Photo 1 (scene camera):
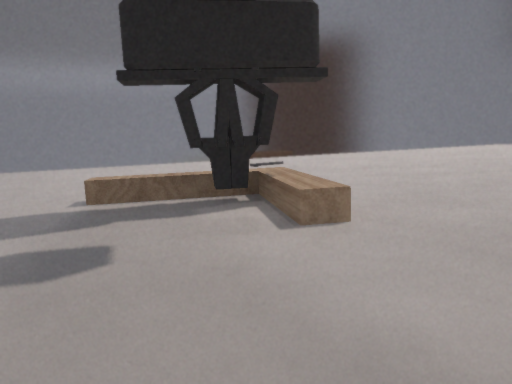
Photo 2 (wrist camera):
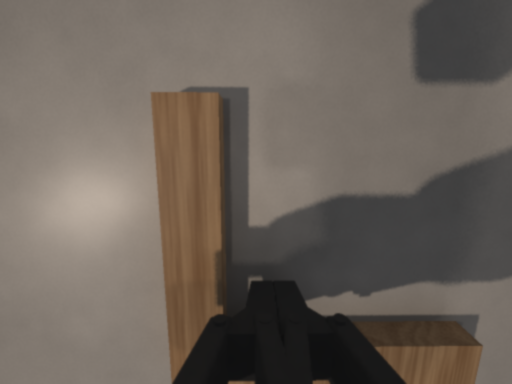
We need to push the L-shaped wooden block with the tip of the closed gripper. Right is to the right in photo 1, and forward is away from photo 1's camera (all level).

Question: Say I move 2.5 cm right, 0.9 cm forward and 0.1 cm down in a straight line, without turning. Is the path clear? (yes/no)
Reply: no
